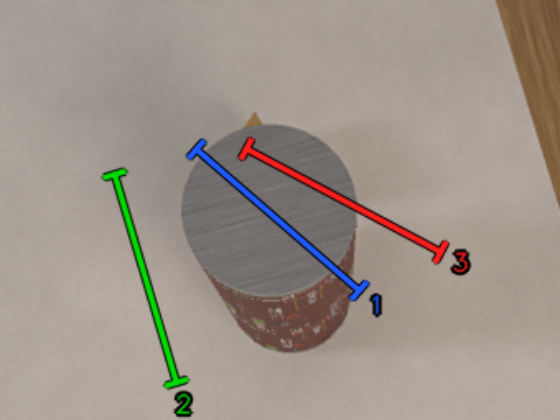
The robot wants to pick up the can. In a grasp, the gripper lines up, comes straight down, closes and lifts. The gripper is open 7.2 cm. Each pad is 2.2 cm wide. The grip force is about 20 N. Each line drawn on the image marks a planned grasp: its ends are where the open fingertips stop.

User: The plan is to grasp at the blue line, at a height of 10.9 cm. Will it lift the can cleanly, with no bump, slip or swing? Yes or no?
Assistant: Yes
